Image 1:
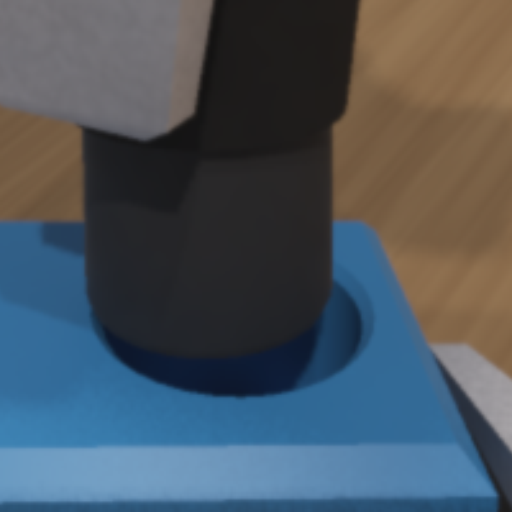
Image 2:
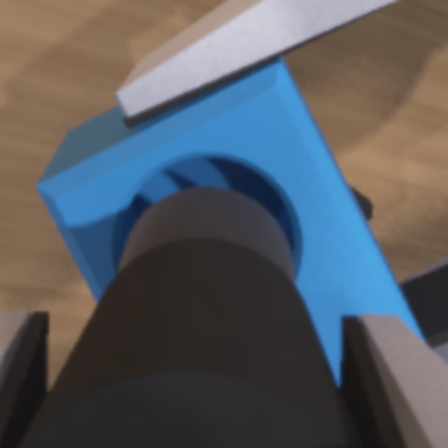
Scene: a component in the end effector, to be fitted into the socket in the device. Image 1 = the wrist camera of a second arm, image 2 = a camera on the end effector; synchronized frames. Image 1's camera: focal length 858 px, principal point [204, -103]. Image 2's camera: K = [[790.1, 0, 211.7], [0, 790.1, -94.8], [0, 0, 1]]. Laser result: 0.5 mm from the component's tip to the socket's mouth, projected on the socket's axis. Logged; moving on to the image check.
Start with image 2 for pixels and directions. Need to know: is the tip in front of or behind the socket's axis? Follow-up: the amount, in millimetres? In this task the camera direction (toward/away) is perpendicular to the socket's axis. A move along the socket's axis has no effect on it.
Behind, 2 mm

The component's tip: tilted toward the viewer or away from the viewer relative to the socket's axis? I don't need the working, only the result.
Toward

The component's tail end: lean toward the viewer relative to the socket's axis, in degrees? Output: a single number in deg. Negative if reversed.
-2.2

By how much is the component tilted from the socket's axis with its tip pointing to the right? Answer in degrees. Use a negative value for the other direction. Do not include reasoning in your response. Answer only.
1.3

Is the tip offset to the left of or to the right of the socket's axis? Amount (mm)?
0 mm
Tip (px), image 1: [209, 289]
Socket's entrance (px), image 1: [231, 301]
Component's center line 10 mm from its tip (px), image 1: [207, 160]
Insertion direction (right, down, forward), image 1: [-0.01, 0.99, 0.10]
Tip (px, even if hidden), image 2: [207, 265]
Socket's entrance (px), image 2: [207, 246]
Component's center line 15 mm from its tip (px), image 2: [202, 351]
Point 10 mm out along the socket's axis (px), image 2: [206, 293]
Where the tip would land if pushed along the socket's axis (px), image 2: [207, 263]
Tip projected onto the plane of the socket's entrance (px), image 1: [209, 295]

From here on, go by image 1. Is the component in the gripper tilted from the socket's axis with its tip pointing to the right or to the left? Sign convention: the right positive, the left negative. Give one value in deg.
1.4
